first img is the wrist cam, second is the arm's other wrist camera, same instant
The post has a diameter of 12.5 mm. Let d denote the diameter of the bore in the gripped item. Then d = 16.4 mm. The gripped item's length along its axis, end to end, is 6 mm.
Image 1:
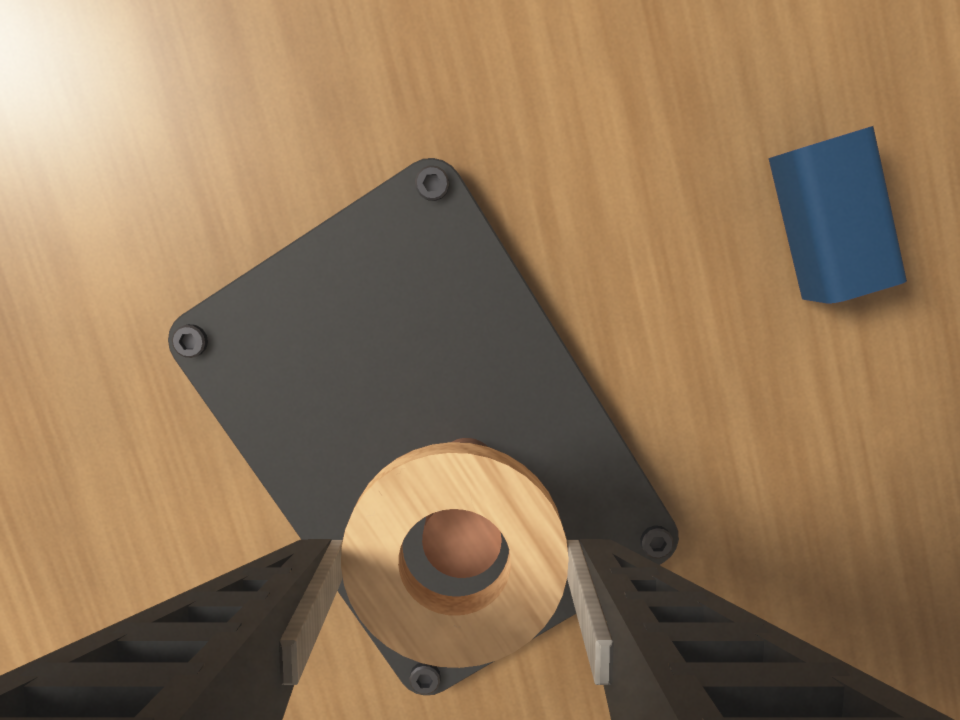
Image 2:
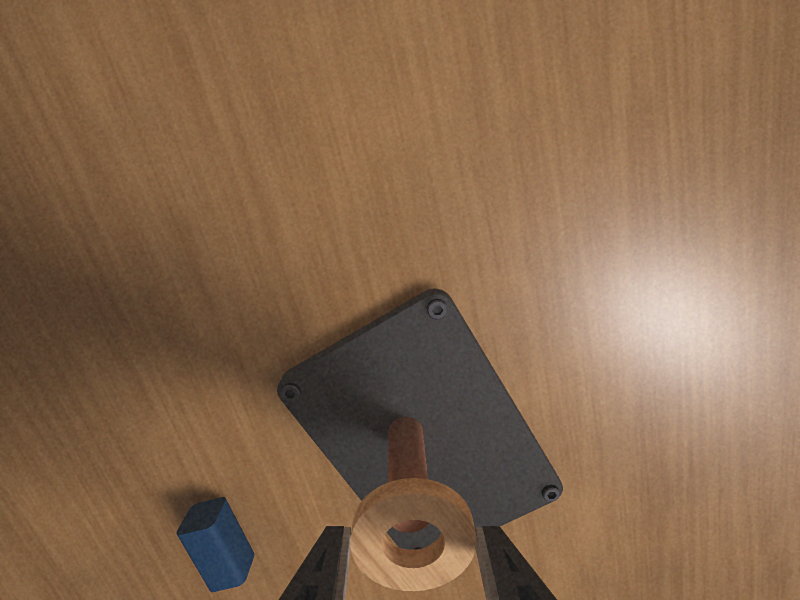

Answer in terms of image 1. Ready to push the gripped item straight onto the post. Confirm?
Yes. It's lined up and straight, so slide it straight on.
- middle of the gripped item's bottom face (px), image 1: x=456, y=546
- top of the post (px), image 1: x=461, y=540
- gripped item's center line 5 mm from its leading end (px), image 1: x=454, y=560
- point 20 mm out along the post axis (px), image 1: x=457, y=602
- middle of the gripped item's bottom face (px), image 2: x=412, y=526
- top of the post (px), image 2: x=409, y=515
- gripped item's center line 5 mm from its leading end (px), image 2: x=413, y=542
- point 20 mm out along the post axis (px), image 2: x=412, y=581
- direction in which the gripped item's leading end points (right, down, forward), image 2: [-0.01, -0.31, 0.95]
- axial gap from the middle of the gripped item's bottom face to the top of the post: 3 mm
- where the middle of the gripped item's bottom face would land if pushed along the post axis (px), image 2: x=412, y=516
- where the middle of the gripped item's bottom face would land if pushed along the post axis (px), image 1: x=456, y=537
